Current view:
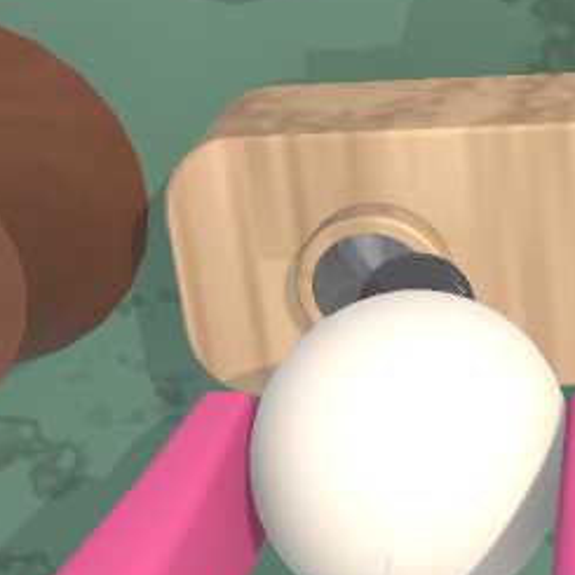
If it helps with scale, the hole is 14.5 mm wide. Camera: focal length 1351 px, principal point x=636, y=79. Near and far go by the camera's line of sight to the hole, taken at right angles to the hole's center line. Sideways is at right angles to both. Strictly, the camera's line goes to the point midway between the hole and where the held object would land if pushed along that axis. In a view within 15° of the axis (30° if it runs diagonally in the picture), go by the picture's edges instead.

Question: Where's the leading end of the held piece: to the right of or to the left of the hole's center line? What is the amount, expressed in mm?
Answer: 5.5 mm right
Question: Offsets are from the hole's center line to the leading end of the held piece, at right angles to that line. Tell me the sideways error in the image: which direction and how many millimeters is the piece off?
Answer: Right, 5.5 mm
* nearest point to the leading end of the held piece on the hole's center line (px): x=366, y=303
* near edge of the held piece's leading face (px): x=433, y=253
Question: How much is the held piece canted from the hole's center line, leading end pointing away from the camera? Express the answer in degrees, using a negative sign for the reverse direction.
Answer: +6
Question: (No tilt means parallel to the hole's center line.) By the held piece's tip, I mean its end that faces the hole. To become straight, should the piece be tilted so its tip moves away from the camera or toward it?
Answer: It should be tilted so its tip moves toward the camera.
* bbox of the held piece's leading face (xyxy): [358, 251, 474, 356]
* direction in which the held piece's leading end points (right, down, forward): [-0.15, -0.28, 0.95]
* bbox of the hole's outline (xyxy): [311, 233, 433, 341]
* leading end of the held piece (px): x=416, y=304
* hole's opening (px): x=372, y=288
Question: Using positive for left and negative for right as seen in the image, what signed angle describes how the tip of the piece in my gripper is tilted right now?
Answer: 7°
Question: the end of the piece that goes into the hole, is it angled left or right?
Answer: left
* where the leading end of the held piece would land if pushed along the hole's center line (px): x=421, y=288
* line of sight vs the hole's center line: 30°
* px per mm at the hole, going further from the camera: 7.4
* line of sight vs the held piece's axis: 25°
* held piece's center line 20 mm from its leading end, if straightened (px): x=386, y=398
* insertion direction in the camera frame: [0.00, -0.33, 0.94]
